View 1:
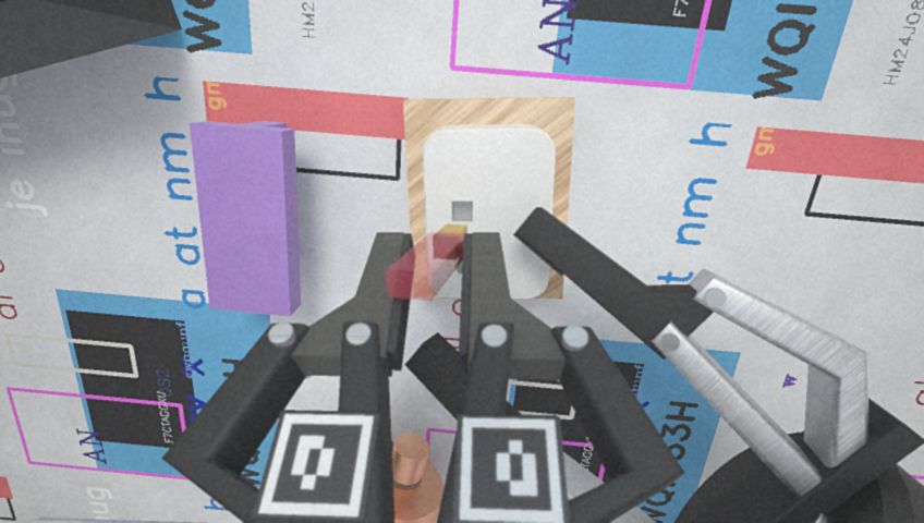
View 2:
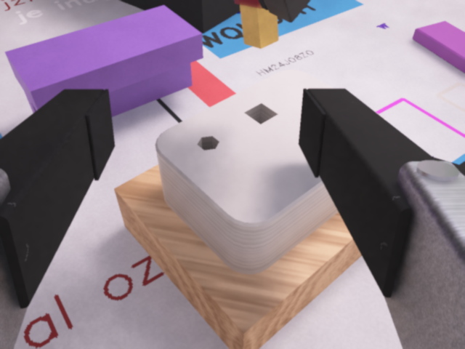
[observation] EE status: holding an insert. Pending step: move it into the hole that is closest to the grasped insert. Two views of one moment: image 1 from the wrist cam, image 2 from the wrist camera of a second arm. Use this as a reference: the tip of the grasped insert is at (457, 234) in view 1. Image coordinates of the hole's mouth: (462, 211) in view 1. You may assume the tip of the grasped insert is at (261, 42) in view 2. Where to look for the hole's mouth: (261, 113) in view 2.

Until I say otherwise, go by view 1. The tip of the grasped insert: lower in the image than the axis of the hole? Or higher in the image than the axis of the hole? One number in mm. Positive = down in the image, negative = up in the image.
1
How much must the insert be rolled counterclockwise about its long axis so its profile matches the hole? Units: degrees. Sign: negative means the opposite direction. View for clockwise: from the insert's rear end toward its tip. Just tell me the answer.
0
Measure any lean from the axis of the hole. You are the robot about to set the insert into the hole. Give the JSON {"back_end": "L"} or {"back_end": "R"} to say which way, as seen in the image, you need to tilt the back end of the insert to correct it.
{"back_end": "R"}
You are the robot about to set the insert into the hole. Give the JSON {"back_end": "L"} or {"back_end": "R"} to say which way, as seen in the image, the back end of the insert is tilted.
{"back_end": "L"}
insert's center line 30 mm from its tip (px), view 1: (419, 274)
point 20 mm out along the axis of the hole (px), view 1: (458, 229)
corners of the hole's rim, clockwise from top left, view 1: (451, 201), (472, 201), (472, 221), (451, 221)
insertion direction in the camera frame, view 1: [0.05, -0.34, 0.94]
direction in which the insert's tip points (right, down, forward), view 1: [0.25, -0.33, 0.91]
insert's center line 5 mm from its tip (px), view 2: (259, 20)
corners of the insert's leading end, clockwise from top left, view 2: (244, 44), (261, 36), (278, 40), (260, 49)
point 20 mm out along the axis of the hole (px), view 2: (265, 45)
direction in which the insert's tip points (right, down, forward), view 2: [0.13, 0.80, 0.59]
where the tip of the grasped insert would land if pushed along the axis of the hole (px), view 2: (257, 114)
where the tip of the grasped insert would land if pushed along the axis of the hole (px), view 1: (461, 215)
